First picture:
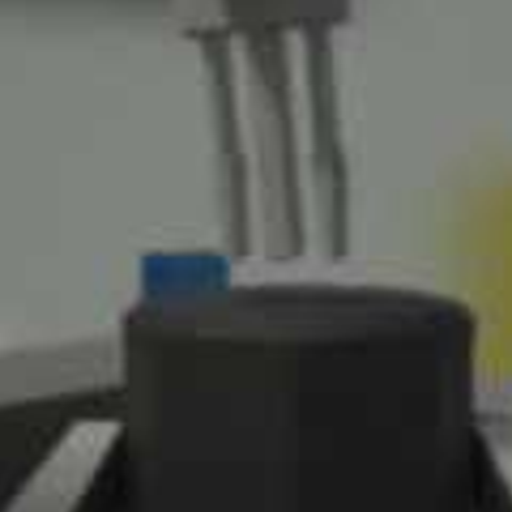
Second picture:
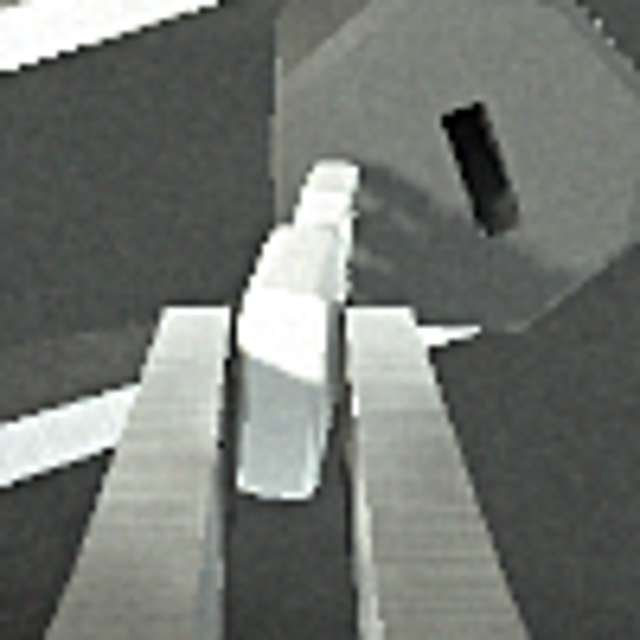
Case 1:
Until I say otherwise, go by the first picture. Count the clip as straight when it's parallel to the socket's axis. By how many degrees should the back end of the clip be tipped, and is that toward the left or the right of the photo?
5°, toward the right.
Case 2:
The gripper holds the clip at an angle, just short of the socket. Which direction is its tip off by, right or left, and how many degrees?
Right, 5 degrees
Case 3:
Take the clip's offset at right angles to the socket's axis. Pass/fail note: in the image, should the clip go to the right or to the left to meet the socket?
To the right
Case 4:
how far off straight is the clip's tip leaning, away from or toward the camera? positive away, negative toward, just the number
+8°
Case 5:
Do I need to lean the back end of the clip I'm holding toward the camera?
No.
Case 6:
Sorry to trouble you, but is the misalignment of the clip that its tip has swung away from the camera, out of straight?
Yes
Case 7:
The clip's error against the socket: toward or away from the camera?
Toward
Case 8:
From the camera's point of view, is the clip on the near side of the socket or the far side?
The near side.
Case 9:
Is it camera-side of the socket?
Yes.
